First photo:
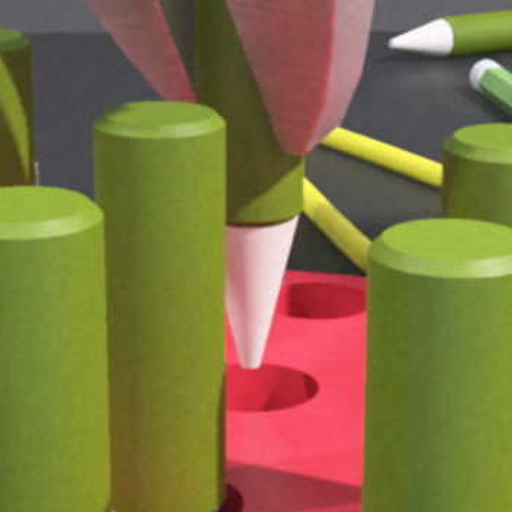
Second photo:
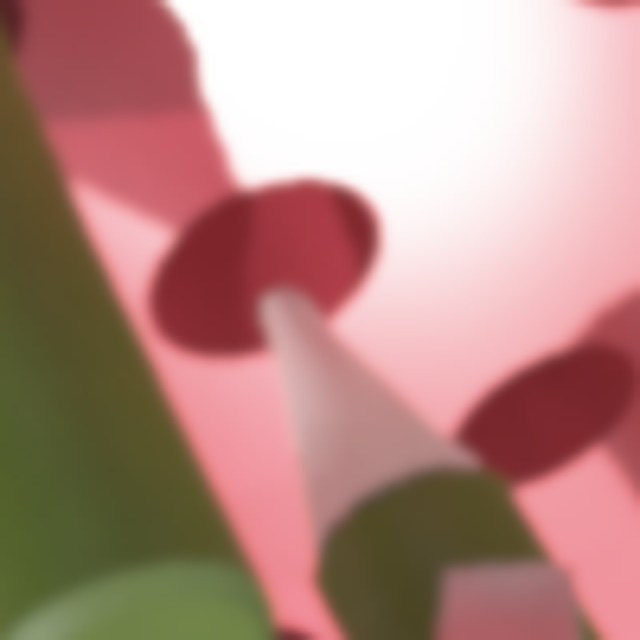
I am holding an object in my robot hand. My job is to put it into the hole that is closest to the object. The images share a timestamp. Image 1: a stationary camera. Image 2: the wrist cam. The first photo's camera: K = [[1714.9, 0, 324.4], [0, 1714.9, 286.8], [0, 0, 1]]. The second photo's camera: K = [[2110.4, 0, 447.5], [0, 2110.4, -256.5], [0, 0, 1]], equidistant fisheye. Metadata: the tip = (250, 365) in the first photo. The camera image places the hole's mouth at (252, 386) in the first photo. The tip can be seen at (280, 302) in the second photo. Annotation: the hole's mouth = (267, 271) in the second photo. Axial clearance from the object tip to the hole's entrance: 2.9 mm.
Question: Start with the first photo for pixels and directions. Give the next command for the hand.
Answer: It's lined up and straight, so guide it straight in.

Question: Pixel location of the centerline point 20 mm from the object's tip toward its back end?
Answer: (250, 209)

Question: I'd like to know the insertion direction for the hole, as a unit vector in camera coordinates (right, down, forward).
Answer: [-0.02, 0.95, 0.31]

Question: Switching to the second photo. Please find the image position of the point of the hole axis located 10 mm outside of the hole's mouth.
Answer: (329, 381)

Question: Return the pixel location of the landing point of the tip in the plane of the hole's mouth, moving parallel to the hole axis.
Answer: (263, 271)

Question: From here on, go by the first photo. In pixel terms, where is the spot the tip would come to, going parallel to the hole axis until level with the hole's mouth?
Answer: (250, 386)
